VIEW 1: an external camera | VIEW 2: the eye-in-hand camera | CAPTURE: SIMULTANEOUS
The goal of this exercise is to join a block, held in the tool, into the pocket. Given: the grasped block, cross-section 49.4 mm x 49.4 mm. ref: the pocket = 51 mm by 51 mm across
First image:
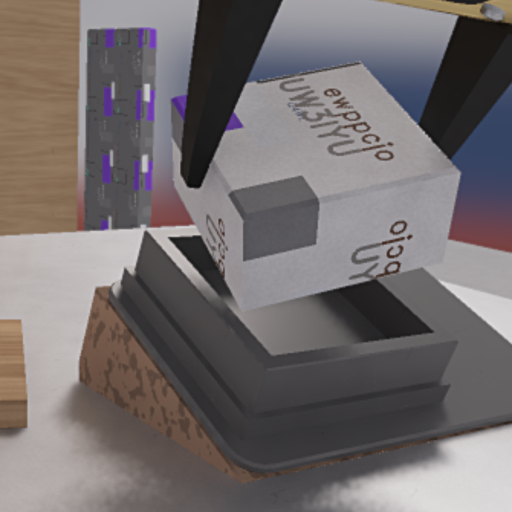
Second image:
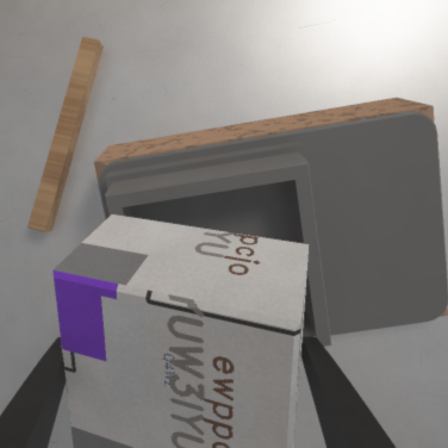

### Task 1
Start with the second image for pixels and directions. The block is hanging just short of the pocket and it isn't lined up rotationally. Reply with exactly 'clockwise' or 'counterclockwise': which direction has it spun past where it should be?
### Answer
clockwise
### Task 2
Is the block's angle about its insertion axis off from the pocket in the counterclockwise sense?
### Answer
No.
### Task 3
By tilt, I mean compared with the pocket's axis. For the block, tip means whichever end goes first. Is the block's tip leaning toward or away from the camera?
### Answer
It's leaning toward the camera.
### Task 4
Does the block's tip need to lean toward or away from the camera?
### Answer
It needs to lean away from the camera.
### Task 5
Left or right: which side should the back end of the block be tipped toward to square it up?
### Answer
Right
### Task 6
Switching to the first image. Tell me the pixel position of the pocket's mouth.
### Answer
(299, 284)
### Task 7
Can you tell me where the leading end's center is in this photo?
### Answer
(301, 225)
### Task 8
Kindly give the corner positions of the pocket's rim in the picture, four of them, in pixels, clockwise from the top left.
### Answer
(167, 237), (320, 228), (435, 332), (271, 355)
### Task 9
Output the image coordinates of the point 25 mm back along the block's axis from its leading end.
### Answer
(307, 138)
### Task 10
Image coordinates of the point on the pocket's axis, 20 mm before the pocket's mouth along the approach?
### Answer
(323, 216)
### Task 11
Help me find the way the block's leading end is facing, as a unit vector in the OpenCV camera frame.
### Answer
[0.02, 0.73, 0.68]
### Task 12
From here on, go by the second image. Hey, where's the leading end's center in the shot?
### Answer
(204, 311)
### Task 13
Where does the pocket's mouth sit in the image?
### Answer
(221, 273)
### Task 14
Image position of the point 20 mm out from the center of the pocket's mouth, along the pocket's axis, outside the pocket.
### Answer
(226, 314)
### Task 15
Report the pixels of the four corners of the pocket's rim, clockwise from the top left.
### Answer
(122, 207), (295, 179), (316, 335), (154, 359)
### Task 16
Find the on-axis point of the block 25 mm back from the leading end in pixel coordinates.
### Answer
(170, 392)
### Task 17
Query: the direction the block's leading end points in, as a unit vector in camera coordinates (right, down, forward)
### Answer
[0.32, -0.26, 0.91]
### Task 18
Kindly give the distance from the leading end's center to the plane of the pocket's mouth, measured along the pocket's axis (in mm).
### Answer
17.7 mm
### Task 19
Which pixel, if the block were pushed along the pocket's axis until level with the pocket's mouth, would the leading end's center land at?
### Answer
(203, 275)
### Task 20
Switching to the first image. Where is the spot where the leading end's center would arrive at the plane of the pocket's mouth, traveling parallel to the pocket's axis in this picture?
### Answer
(280, 285)
